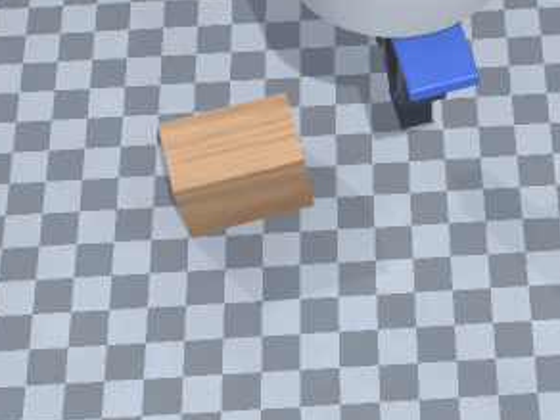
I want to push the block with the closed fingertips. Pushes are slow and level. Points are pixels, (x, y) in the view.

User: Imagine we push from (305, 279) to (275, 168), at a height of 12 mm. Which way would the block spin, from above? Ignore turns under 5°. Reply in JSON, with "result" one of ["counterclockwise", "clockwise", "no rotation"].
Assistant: {"result": "counterclockwise"}
